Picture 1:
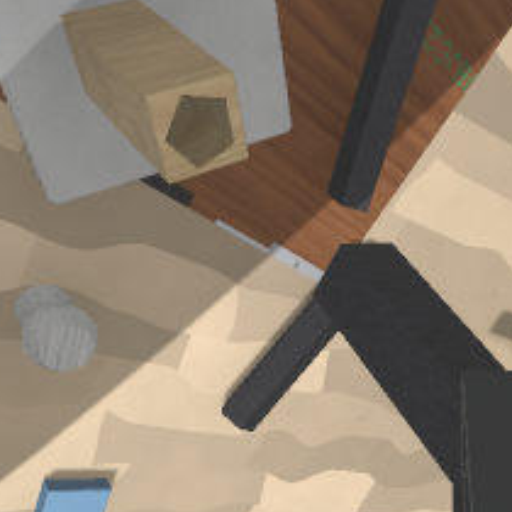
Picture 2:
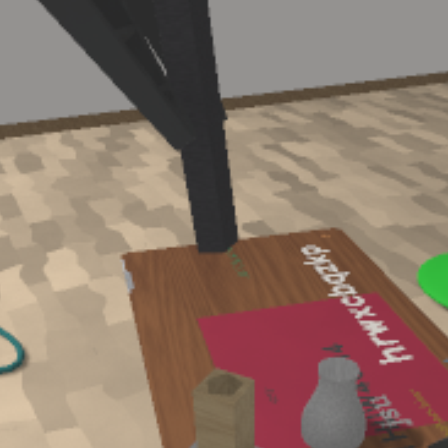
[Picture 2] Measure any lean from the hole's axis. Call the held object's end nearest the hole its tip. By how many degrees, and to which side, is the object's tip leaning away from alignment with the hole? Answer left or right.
5.8 degrees, right

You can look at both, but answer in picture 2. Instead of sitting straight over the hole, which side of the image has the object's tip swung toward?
Right

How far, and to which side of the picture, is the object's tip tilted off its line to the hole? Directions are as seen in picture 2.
5.8° to the right

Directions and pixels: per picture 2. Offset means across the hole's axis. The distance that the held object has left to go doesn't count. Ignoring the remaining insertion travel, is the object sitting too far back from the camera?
No.

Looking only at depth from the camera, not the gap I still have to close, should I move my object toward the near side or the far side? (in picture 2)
Toward the far side.
